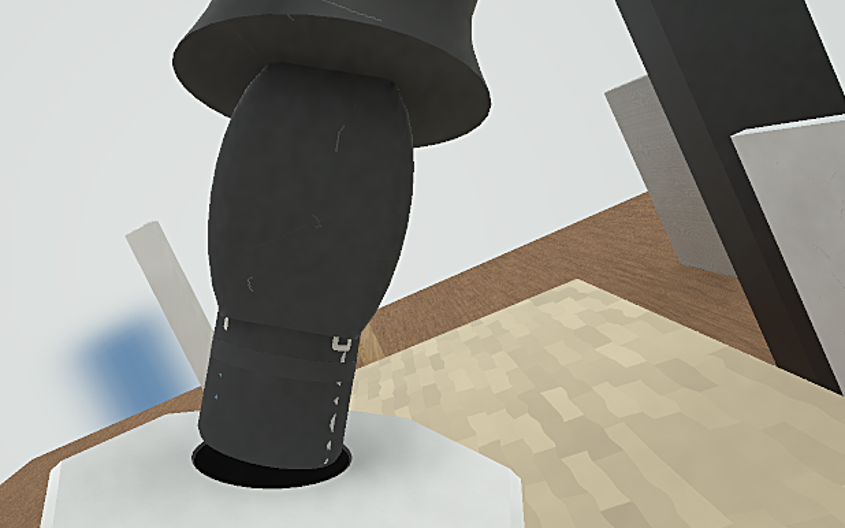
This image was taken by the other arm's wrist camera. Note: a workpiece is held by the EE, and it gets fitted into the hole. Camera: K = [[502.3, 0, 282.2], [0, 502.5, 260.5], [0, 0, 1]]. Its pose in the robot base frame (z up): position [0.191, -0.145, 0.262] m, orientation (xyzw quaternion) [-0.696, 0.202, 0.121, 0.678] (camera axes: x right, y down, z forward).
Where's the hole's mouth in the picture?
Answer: [272, 453]

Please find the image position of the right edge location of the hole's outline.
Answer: [348, 453]

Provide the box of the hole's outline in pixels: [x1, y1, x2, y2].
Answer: [194, 427, 349, 487]

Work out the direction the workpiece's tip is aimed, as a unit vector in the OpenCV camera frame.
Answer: [-0.17, 0.98, -0.05]

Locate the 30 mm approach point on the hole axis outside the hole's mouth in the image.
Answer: [273, 264]

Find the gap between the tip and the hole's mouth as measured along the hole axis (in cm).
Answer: 0.26

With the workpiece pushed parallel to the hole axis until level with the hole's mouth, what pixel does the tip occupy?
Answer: [268, 458]

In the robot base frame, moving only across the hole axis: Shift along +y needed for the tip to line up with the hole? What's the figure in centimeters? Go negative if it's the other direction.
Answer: 0.20

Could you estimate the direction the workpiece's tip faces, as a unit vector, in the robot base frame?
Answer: [-0.59, -0.03, -0.80]

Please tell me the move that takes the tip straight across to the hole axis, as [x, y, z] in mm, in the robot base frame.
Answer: [0.6, 2.0, -0.3]

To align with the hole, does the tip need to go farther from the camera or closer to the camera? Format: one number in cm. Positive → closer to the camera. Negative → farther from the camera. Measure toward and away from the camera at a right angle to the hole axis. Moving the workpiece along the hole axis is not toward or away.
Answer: -0.21

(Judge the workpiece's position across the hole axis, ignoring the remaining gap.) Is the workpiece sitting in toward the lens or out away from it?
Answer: in

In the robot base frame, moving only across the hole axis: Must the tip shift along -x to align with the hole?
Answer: No

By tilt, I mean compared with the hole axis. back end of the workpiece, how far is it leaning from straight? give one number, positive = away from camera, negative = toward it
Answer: +3°

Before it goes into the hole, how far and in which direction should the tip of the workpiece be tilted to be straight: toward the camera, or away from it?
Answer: 3° away from the camera
